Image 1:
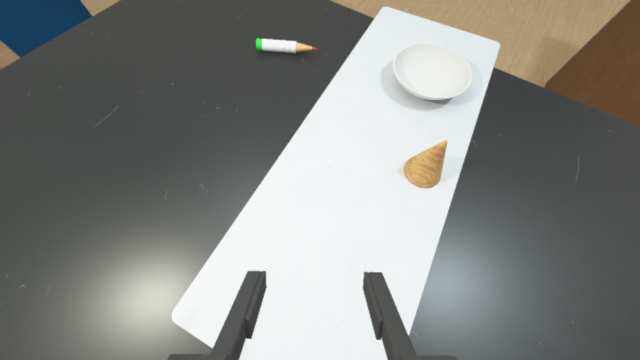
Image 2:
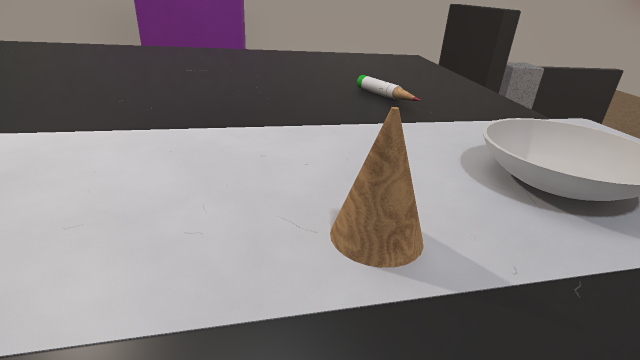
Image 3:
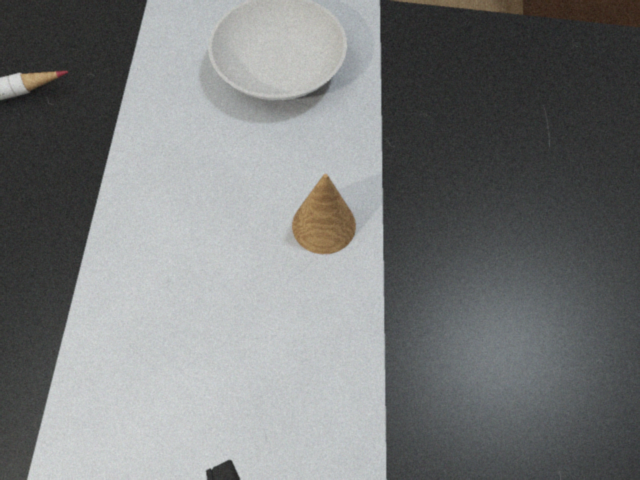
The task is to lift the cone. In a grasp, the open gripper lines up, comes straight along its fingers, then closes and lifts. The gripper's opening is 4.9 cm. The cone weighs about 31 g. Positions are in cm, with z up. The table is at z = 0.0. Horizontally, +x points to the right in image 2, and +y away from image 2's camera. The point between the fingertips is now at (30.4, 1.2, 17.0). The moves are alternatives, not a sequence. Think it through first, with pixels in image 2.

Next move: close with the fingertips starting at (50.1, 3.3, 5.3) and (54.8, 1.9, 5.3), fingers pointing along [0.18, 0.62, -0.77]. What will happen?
Open fingertips: (355, 123) and (446, 136)
Their height above the table: 5.3 cm
Way in: clear.
Between the pads: nothing. They close 0.3 cm to the side of it.
Answer: The fingers miss it, and close on air.

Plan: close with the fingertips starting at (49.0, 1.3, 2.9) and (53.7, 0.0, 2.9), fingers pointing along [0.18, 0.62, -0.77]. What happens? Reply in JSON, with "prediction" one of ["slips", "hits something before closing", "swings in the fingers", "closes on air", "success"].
Open fingertips: (334, 176) and (427, 192)
Their height above the table: 2.9 cm
Way in: clear.
The fingers overlap it by 2.7 cm from their tips.
Width at the pads: 3.2 cm
Once gripped, the pads press on it about 20° from head-on.
Weight: about 31 g
Center of mass: (380, 206)
The pads can hold that.
Answer: {"prediction": "success"}

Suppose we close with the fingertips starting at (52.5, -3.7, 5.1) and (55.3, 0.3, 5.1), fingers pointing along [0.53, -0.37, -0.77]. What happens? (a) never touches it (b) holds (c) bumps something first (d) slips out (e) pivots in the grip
Open fingertips: (430, 189) and (465, 152)
Their height above the table: 5.1 cm
Way in: clear.
Between the pads: nothing. They close 0.3 cm to the side of it.
Answer: a
